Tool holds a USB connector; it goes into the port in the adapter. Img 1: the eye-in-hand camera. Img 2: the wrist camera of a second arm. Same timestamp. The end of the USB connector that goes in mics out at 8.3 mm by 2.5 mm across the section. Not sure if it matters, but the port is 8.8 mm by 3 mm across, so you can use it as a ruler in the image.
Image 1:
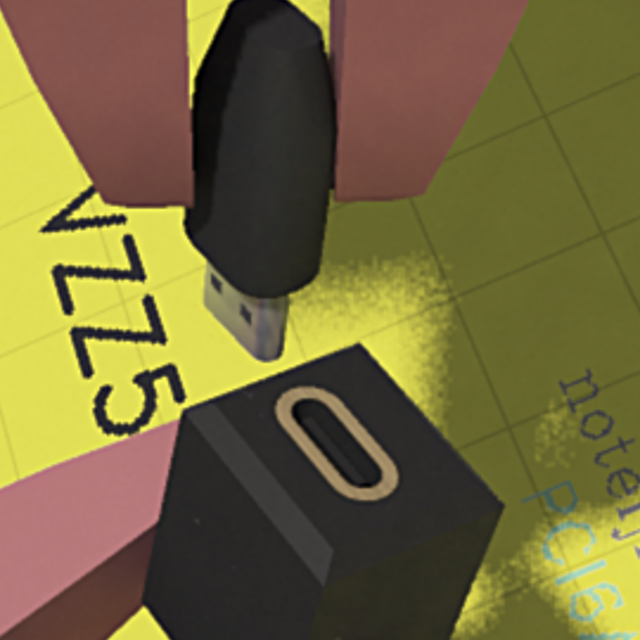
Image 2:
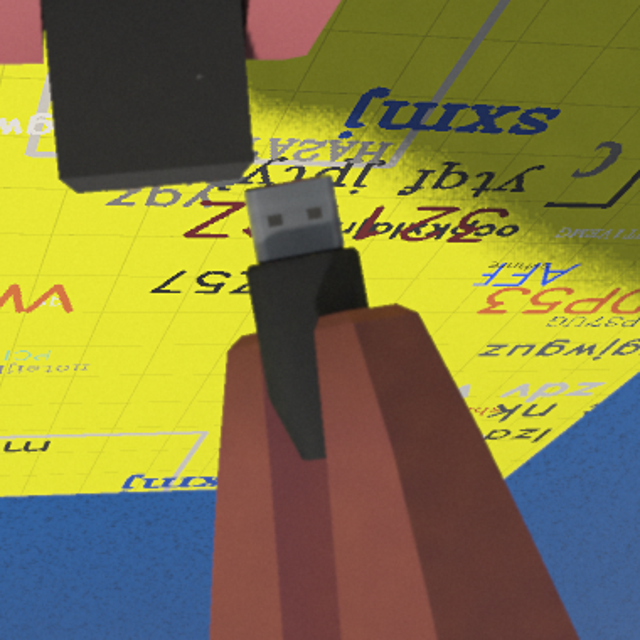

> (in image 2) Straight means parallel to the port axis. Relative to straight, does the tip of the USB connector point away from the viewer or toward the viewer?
away
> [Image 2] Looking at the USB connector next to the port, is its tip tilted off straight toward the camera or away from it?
Its tip is tilted off away from the camera.
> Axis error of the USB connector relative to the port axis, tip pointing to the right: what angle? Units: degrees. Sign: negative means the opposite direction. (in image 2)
-5
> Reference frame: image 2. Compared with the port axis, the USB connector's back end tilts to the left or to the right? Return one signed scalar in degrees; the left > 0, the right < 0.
-5
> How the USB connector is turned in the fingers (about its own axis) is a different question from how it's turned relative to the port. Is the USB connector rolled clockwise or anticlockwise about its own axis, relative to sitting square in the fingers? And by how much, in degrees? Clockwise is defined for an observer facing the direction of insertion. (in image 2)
anticlockwise, 32°
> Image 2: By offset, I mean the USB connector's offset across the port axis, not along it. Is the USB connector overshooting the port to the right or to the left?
right
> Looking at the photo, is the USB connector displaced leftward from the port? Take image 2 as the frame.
No
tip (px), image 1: (242, 328)
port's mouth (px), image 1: (336, 442)
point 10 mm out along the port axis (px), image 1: (367, 340)
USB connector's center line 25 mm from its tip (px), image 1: (274, 26)
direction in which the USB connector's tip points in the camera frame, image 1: [-0.09, 0.70, 0.71]
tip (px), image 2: (287, 181)
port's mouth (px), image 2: (163, 185)
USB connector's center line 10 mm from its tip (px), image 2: (306, 288)
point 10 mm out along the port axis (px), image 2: (173, 293)
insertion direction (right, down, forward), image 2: [-0.09, -0.99, -0.06]
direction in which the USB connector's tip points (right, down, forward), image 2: [-0.18, -0.98, -0.02]
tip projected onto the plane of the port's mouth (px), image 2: (286, 174)
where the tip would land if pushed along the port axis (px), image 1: (240, 335)
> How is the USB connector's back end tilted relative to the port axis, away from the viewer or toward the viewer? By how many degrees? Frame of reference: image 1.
away, 2°
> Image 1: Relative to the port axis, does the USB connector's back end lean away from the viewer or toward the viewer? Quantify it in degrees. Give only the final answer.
away, 2°
